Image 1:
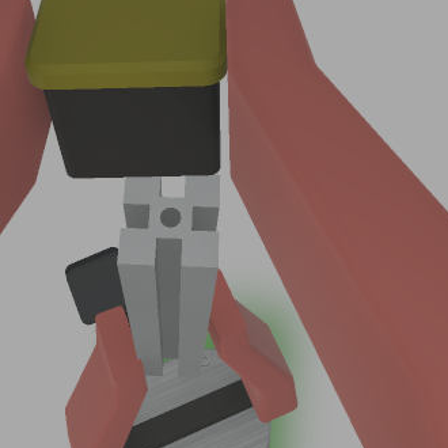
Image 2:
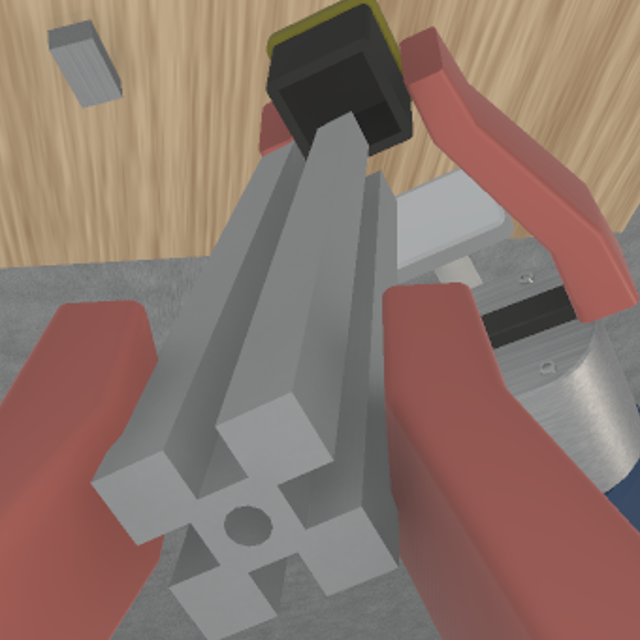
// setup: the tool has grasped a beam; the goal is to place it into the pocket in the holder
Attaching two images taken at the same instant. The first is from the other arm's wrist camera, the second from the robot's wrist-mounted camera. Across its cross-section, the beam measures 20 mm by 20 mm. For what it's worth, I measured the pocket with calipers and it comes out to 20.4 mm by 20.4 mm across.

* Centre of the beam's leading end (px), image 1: [170, 217]
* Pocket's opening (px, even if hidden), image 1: [147, 119]
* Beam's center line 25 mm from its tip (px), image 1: [171, 256]
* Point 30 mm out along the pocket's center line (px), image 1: [161, 218]
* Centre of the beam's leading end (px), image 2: [330, 179]
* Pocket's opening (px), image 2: [341, 111]
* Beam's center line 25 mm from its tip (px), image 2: [321, 215]
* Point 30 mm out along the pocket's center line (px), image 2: [338, 176]
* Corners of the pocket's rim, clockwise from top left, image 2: [278, 90], [362, 51], [401, 131], [321, 166]
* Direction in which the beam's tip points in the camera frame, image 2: [0.00, -0.45, 0.89]
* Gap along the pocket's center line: 3.01 cm
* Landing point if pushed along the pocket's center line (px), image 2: [333, 114]
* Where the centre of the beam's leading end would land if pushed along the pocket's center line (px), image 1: [157, 118]
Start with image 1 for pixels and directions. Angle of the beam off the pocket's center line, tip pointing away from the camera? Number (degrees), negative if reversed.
-14
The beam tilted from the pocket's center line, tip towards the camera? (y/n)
Yes
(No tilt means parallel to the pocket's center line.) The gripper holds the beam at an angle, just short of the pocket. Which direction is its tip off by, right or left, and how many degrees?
Right, 2 degrees
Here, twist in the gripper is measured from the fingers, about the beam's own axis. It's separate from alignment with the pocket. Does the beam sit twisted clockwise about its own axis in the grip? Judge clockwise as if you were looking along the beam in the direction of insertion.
No
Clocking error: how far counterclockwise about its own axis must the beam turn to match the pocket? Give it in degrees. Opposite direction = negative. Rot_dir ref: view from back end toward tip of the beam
-1
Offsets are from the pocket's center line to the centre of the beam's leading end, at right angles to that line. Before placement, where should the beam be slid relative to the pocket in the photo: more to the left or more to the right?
It should be slid more to the left.
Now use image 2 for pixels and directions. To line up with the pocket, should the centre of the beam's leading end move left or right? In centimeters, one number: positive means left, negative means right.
-0.16
